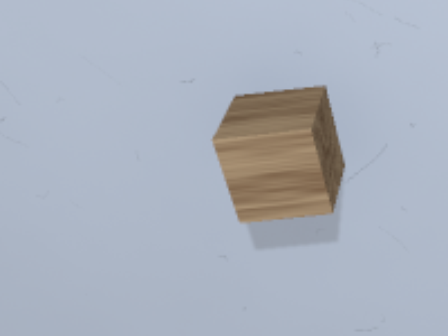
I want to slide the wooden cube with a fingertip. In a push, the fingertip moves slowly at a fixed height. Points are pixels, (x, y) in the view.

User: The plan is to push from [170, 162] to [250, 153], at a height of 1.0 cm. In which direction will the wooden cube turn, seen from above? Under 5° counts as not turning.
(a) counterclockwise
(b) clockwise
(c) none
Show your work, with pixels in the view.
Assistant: In the view, it goes mostly right.
The center of mass is at [283, 153].
The push's line passes through the center of mass.
Pushing right, through the center of mass, slides it with almost no turn.
Answer: c
